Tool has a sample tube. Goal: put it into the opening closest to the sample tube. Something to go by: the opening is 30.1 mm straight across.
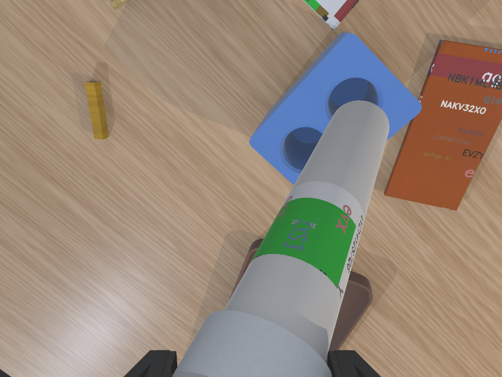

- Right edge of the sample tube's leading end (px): (385, 130)
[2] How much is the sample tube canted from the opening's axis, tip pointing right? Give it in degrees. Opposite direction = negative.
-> 14
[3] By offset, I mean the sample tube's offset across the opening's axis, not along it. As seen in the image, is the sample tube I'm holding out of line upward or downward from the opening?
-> downward
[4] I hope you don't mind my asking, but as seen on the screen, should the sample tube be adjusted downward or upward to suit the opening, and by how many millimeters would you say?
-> Upward, 3.3 mm
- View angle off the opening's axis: 12°
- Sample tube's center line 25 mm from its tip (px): (349, 151)
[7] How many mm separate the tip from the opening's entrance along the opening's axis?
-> Can't tell exactly when looking along the axis: probably 24 to 47 mm. A look from the side would help.
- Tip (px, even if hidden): (359, 126)
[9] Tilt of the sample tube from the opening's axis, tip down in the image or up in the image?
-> Up
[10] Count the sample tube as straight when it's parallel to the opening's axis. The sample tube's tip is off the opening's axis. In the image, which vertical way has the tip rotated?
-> Up
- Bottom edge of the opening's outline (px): (350, 128)
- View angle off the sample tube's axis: 28°
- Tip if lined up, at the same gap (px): (359, 119)
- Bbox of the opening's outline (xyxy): [328, 78, 379, 128]
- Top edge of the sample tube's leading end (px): (362, 102)
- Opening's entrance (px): (353, 103)
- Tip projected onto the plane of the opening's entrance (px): (353, 109)
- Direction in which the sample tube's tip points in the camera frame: [0.41, -0.59, 0.69]
